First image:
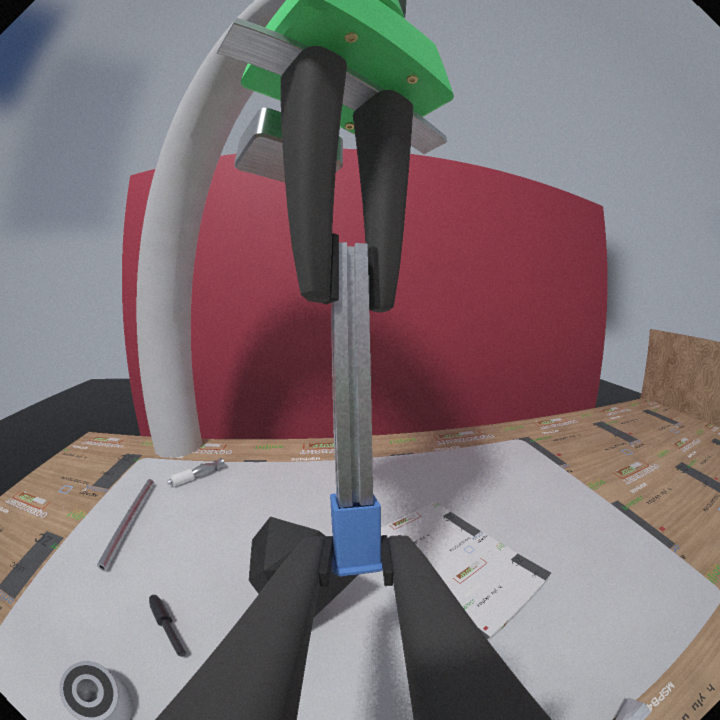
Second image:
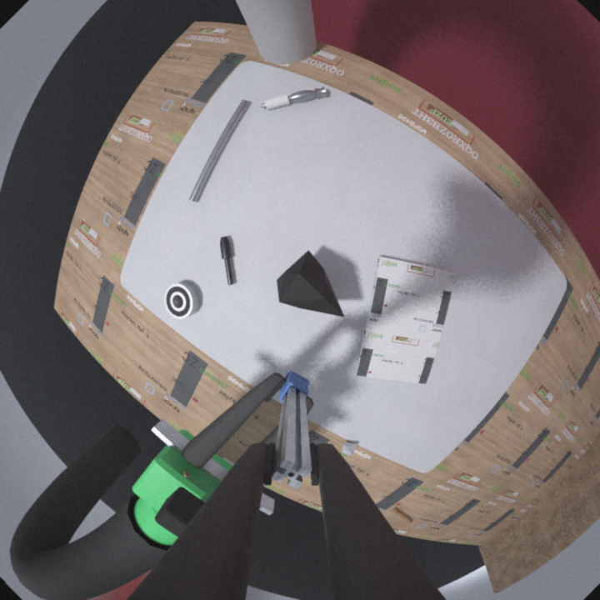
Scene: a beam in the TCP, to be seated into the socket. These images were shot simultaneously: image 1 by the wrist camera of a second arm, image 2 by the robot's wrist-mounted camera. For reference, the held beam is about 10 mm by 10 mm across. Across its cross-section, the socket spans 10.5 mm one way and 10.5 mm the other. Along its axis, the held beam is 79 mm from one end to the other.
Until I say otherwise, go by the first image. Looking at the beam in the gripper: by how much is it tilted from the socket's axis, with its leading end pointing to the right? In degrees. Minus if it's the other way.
0

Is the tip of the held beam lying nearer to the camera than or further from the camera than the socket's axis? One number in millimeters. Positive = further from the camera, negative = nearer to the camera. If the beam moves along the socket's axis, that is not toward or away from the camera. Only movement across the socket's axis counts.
0.0

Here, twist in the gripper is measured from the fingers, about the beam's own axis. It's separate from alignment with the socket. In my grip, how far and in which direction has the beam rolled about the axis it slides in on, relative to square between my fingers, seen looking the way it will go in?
30° clockwise

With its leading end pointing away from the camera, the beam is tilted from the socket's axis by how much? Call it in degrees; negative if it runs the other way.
0
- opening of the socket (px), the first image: (354, 500)
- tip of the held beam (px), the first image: (353, 499)
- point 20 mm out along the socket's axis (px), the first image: (352, 438)
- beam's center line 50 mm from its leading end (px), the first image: (349, 337)
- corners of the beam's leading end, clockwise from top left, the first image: (336, 495), (366, 492), (373, 504), (339, 507)
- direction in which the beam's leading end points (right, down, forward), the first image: [0.02, 1.00, -0.04]
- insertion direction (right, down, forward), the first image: [0.02, 1.00, -0.04]
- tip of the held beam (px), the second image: (293, 396)
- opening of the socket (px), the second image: (293, 396)
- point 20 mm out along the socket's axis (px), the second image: (293, 409)
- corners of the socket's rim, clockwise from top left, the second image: (290, 385), (305, 393), (297, 407), (282, 399)
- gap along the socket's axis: 0.2 mm
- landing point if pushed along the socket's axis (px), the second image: (293, 396)
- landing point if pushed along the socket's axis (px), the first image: (353, 500)

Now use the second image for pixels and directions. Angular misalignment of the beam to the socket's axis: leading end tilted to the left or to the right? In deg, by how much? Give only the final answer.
0°
